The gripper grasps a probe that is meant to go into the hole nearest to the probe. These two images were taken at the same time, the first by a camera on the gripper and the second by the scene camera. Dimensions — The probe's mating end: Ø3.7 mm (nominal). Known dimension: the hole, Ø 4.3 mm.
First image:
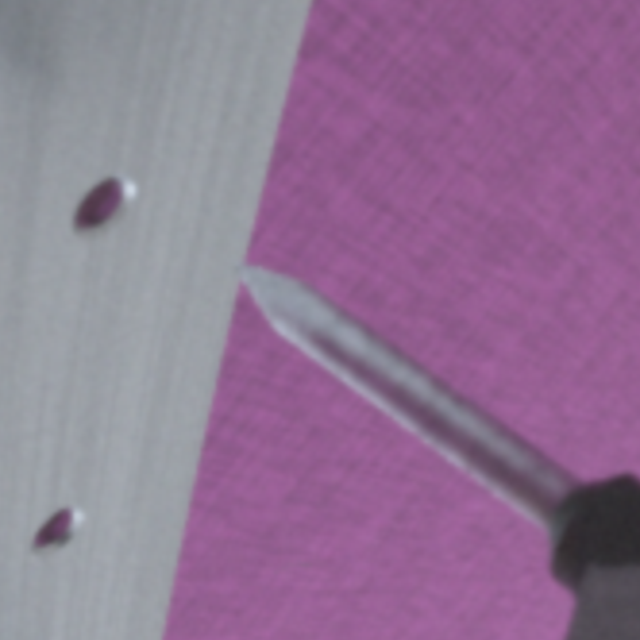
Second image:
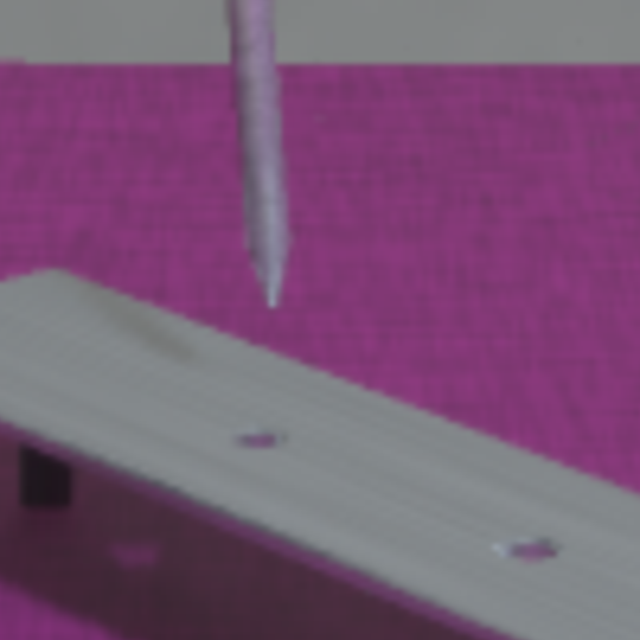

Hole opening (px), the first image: (103, 207)
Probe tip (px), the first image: (238, 266)
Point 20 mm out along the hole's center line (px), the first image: (291, 384)
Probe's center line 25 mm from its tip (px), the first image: (512, 467)
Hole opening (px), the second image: (257, 437)
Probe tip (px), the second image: (273, 308)
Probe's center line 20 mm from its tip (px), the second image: (255, 81)
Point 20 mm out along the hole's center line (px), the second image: (261, 216)
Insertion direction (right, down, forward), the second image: [0.05, 0.95, 0.32]
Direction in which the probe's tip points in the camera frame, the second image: [0.12, 0.97, 0.20]
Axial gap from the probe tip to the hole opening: 10.8 mm
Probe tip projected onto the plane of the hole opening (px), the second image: (271, 425)
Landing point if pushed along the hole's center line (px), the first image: (139, 176)
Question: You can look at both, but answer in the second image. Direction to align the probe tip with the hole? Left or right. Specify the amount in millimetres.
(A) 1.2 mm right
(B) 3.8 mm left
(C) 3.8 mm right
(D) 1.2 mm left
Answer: D
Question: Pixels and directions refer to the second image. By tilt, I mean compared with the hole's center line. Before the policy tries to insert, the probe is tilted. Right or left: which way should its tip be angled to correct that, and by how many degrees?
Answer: Left, 5 degrees
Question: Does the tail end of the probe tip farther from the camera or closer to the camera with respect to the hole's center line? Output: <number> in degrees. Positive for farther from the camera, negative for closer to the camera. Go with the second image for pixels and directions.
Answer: 6
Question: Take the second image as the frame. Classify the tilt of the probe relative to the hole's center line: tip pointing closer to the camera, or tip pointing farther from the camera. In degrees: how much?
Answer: Closer, 6°
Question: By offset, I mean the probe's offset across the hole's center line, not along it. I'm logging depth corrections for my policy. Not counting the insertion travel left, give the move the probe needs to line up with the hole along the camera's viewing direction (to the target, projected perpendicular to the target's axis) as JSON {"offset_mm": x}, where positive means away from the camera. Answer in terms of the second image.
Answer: {"offset_mm": -3.1}
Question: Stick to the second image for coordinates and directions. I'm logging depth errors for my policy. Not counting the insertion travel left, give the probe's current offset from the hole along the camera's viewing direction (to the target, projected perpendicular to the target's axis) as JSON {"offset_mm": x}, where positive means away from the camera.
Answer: {"offset_mm": 3.1}
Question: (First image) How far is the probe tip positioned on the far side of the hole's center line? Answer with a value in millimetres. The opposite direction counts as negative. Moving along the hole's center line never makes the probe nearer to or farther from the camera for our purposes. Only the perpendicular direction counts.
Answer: 0.6
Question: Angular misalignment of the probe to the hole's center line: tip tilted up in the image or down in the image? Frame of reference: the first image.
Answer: Down
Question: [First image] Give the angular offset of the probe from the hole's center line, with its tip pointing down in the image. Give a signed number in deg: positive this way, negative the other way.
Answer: 5
